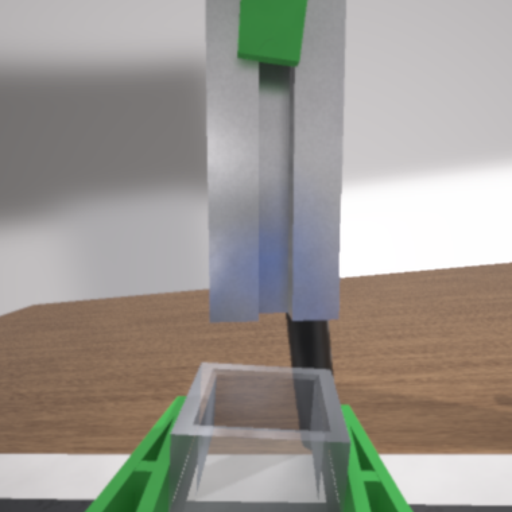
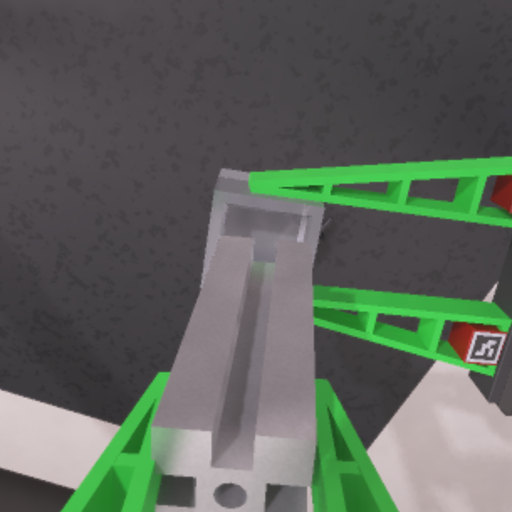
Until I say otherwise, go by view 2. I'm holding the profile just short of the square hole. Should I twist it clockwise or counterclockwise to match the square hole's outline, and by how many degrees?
Clockwise, 6 degrees.

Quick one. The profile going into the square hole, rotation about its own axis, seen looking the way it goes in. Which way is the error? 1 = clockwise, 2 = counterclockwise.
2

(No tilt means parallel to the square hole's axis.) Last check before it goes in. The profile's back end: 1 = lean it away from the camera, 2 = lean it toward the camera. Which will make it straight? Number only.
2

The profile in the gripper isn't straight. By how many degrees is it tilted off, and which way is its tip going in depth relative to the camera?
3°, tip toward the camera

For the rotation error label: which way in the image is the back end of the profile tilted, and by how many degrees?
Left, 4°

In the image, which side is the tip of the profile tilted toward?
Right
